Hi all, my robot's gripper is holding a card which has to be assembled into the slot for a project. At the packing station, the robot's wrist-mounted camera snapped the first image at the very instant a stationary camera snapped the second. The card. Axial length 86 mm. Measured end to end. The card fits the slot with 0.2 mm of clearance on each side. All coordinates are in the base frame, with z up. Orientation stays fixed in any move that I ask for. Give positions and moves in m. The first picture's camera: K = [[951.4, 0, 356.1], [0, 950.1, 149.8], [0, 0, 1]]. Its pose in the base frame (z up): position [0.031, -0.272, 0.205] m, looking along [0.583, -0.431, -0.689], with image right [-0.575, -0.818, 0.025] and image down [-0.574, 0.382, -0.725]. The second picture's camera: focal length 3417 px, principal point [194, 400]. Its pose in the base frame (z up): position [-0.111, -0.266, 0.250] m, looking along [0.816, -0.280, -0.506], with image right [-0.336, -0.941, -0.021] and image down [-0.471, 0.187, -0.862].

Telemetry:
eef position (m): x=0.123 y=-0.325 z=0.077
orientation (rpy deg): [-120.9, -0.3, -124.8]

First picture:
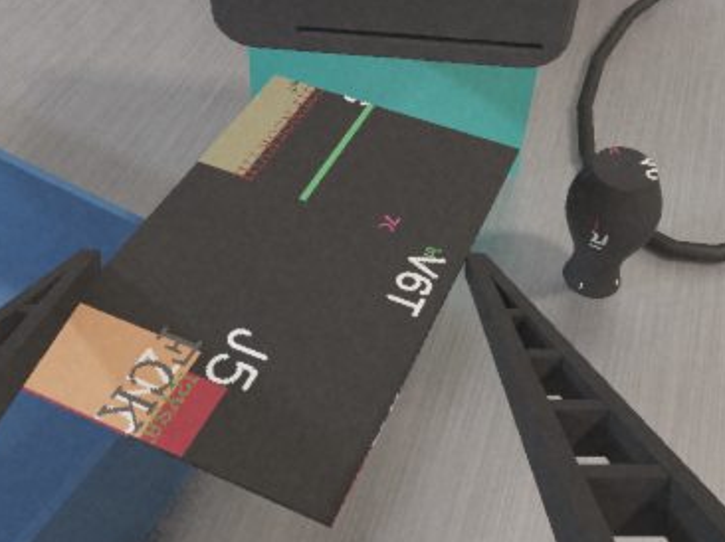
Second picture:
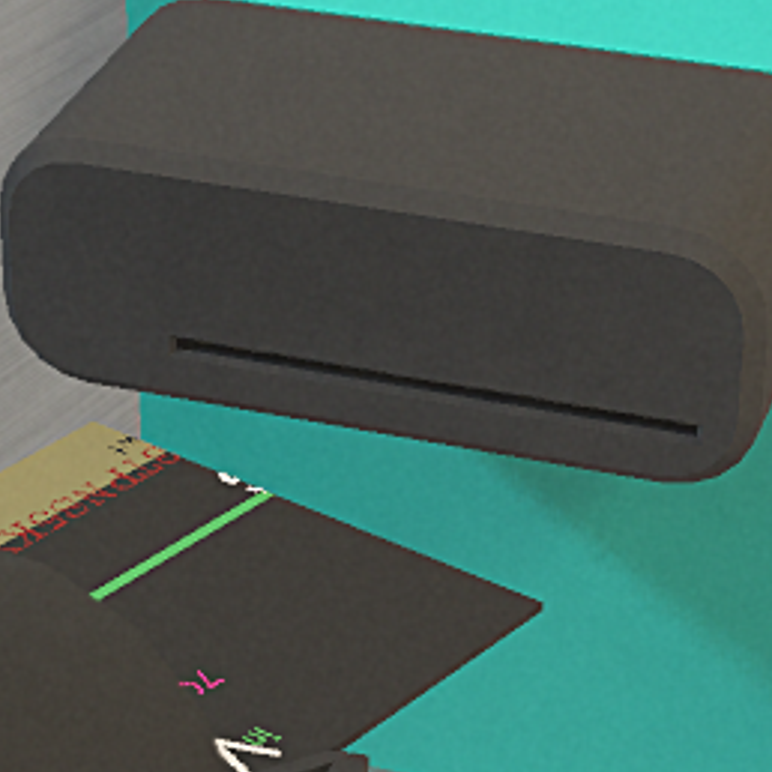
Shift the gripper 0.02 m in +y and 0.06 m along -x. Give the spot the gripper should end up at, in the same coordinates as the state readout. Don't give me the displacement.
x=0.063 y=-0.305 z=0.077
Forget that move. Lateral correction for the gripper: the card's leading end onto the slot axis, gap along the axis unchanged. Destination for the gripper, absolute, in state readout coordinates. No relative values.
x=0.120 y=-0.328 z=0.078
